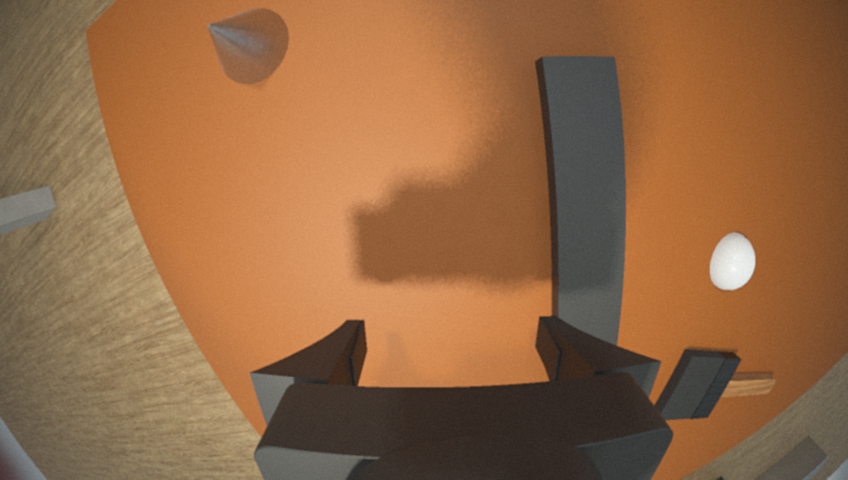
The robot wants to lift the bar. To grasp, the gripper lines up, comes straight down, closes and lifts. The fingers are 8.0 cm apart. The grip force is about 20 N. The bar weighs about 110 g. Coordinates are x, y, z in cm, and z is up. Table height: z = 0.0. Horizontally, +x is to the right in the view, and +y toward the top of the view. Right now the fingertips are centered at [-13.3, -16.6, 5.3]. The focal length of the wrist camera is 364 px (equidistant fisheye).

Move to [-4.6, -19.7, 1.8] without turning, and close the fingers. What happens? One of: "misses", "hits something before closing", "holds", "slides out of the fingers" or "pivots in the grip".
misses

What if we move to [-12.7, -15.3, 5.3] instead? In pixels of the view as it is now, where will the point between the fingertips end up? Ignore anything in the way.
[467, 310]

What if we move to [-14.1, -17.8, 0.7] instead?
[434, 313]

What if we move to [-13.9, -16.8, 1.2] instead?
[437, 301]

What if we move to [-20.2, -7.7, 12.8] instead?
[175, 145]

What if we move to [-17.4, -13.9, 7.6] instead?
[348, 303]

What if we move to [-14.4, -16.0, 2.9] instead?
[429, 301]
